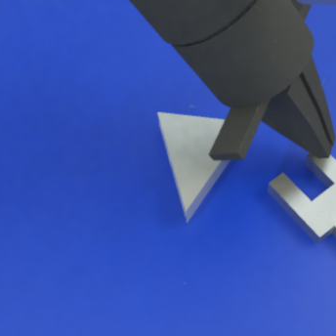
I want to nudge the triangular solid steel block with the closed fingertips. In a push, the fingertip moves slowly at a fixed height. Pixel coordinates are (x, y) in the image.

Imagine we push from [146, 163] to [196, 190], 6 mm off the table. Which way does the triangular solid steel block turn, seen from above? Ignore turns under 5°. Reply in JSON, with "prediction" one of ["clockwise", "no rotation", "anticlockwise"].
{"prediction": "anticlockwise"}
